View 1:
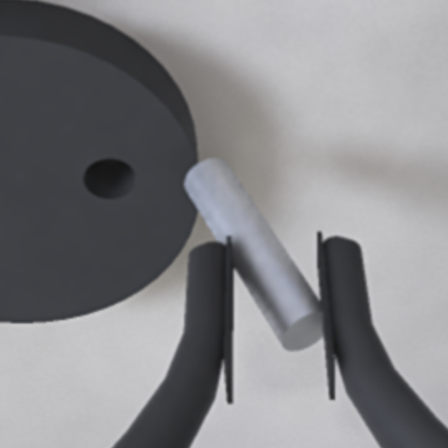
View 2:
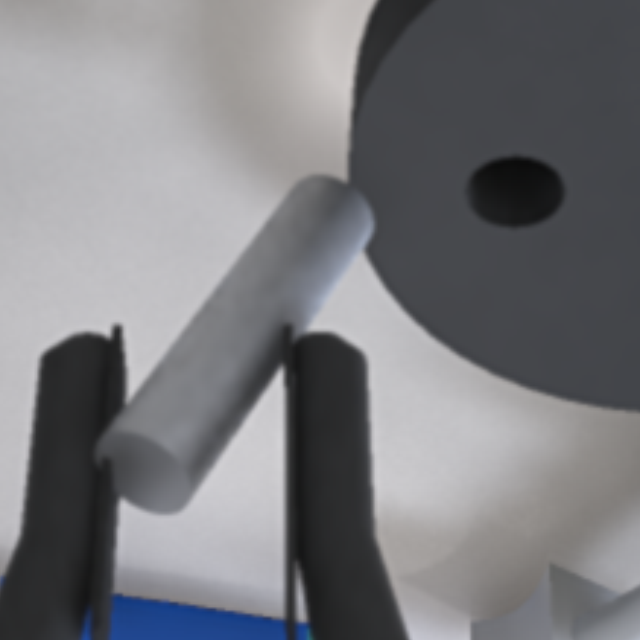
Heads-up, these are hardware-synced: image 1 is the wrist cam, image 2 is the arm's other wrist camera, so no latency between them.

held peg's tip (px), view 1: [207, 177]
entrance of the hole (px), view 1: [110, 179]
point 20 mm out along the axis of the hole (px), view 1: [107, 264]
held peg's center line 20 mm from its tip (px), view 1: [261, 262]
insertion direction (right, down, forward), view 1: [-0.10, -0.64, 0.76]
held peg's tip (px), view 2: [330, 213]
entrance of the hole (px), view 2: [515, 192]
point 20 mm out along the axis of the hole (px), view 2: [520, 365]
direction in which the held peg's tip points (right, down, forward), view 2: [0.42, -0.55, 0.72]
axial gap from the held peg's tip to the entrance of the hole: 3 mm
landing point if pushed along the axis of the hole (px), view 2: [332, 191]
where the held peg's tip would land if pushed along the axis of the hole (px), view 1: [206, 166]

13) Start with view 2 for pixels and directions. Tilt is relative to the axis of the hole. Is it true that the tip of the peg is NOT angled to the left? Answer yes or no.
yes

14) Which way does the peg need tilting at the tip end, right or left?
Left

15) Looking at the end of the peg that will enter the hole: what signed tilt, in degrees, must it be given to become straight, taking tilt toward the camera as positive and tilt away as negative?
7.0°

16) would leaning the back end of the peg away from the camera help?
yes

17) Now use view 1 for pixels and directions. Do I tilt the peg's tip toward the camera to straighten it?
No.

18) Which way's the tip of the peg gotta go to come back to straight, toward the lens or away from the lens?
Away
